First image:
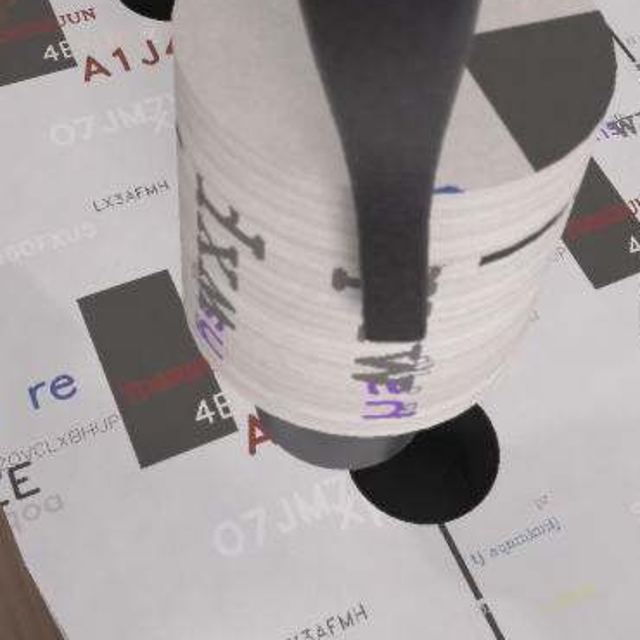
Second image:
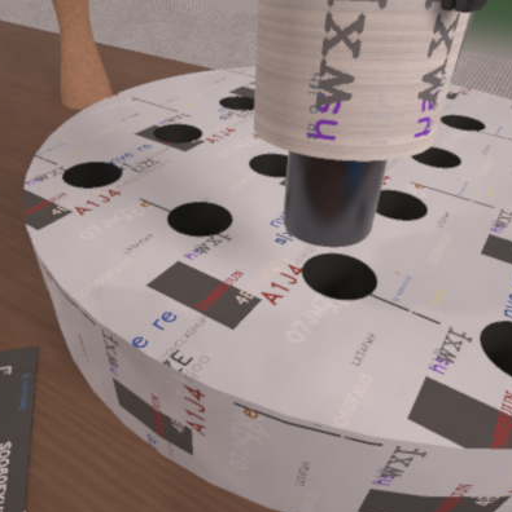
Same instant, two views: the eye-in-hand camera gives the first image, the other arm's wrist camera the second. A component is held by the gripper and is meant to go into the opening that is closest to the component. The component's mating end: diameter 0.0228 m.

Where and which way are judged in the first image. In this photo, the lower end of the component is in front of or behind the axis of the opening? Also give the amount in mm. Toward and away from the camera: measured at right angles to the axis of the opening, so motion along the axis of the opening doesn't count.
In front, 7 mm

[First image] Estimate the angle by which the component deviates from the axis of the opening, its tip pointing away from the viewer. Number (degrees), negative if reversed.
-5

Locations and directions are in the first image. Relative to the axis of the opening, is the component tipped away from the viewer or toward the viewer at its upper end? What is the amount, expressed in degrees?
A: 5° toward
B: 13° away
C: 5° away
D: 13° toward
C

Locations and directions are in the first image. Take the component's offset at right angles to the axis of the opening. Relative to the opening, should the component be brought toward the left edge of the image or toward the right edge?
It should be brought toward the right edge.

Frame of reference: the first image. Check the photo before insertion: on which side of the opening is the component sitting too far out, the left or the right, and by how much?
The left, 13 mm
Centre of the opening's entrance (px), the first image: [422, 448]
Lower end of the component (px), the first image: [339, 395]
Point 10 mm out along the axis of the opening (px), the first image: [431, 420]
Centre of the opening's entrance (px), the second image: [339, 275]
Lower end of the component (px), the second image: [326, 226]
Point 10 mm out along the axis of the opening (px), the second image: [345, 249]
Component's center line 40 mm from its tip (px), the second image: [353, 49]
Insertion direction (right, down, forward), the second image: [-0.04, 0.72, 0.69]
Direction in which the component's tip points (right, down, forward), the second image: [-0.01, 0.78, 0.62]
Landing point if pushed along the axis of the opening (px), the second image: [311, 296]
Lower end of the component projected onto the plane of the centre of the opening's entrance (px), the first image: [329, 469]
